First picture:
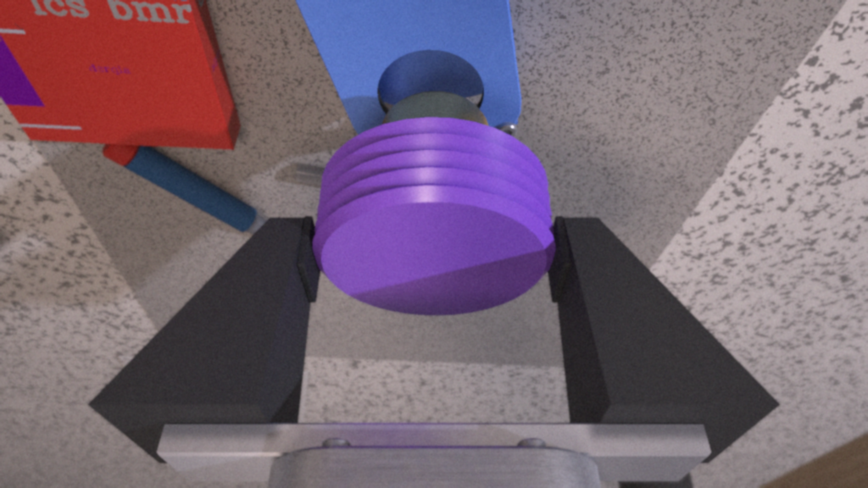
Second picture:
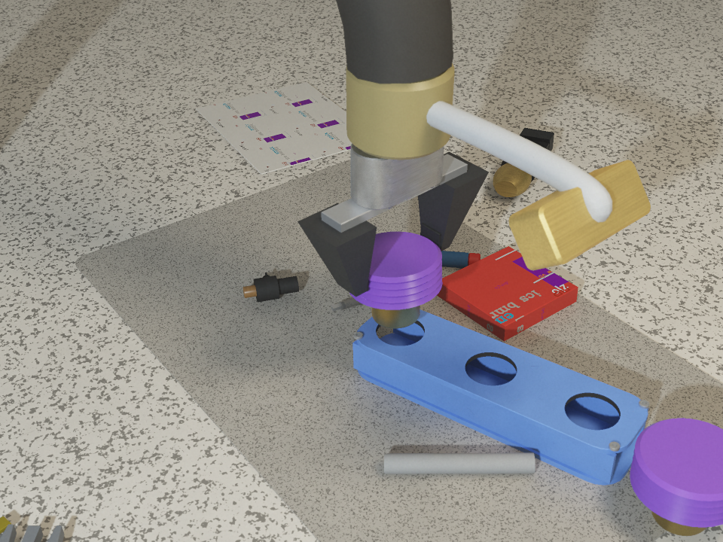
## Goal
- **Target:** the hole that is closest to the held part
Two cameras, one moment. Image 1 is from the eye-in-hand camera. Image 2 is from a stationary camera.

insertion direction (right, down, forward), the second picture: [0.02, 0.83, 0.56]
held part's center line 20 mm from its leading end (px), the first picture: (434, 185)
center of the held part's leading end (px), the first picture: (435, 129)

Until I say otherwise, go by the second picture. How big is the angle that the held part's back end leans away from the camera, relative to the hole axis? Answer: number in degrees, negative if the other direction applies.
2

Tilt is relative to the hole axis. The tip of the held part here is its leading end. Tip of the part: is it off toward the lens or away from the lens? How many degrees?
Toward the lens, 2°
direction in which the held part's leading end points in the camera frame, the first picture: [0.01, -0.85, 0.53]
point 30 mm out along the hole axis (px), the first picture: (429, 172)

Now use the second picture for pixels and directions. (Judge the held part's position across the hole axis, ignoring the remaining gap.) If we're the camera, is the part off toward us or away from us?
away from us

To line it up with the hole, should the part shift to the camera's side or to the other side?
the camera's side
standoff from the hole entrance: 1.14 cm
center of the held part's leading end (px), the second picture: (396, 315)
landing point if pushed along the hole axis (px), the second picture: (396, 329)
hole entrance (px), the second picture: (400, 330)
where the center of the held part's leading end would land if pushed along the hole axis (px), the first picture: (435, 101)
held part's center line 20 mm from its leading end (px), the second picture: (394, 288)
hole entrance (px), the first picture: (430, 94)

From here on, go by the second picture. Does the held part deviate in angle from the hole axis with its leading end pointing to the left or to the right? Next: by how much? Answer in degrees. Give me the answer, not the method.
2 degrees right
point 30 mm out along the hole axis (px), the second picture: (400, 291)

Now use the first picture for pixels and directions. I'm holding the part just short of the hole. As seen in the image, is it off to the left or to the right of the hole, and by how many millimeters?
To the right, 1.3 mm

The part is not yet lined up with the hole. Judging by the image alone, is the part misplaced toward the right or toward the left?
Toward the right
